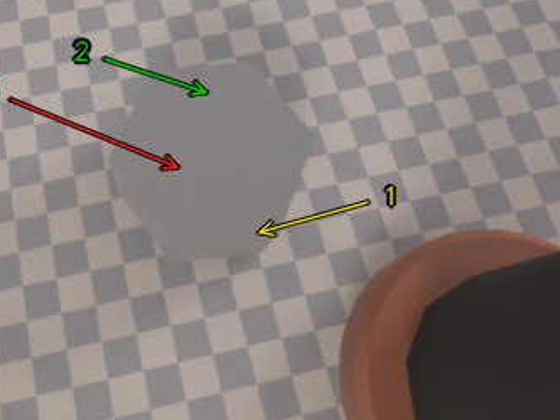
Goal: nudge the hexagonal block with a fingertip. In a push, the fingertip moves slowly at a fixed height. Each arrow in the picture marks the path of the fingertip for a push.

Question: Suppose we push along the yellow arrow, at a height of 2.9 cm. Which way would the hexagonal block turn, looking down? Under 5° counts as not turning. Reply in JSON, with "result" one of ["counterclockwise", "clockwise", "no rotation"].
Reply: {"result": "clockwise"}
